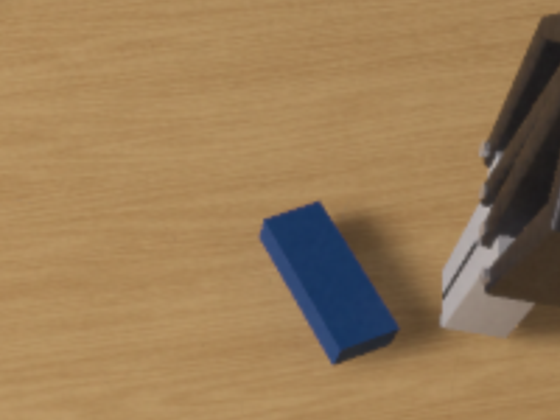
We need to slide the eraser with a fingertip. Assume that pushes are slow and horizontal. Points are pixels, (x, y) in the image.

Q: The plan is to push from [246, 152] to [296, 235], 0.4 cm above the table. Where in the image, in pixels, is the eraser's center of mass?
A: [326, 280]

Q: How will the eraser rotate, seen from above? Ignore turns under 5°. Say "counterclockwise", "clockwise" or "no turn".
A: no turn
